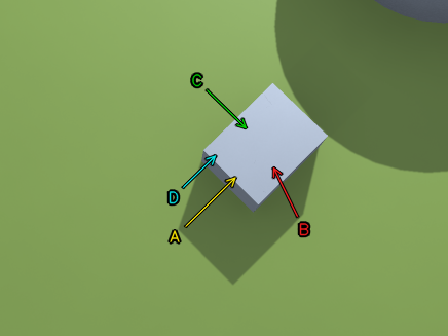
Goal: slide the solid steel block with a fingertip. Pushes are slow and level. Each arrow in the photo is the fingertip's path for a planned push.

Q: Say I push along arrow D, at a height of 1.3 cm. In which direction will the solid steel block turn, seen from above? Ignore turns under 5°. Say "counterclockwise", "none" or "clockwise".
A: clockwise
